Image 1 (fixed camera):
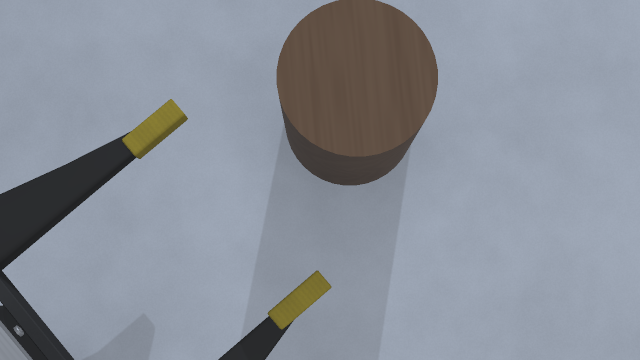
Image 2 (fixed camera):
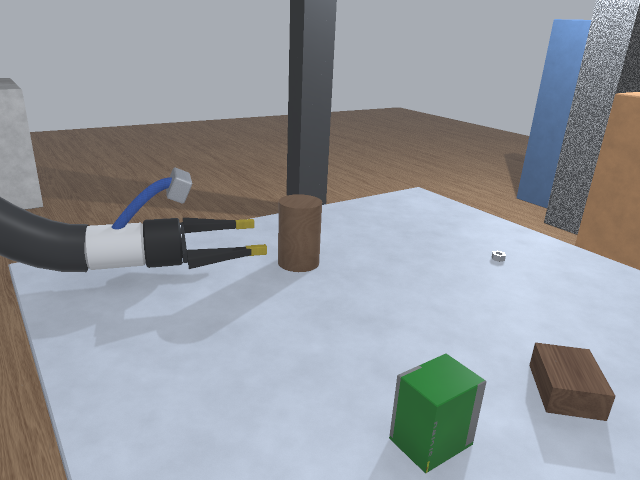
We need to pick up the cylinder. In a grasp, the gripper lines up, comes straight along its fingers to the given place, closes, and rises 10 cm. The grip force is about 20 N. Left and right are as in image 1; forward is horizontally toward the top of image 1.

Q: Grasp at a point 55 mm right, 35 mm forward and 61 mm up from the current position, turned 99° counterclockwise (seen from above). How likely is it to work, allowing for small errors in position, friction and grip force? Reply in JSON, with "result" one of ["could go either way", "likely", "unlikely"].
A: {"result": "unlikely"}
